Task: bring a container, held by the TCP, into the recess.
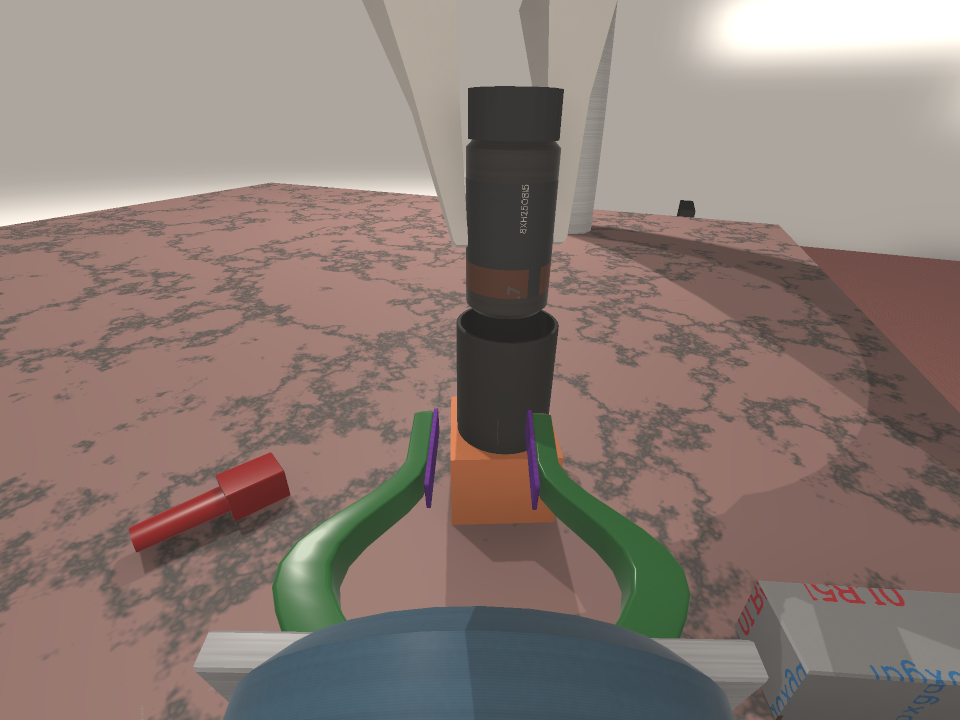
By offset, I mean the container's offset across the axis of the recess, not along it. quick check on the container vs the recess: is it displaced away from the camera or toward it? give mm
away from the camera, 2 mm
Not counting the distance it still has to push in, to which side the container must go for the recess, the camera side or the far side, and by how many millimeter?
To the camera side, 2 mm.
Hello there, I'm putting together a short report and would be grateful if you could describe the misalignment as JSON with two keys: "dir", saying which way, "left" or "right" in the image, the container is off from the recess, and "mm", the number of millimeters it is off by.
{"dir": "left", "mm": 1}
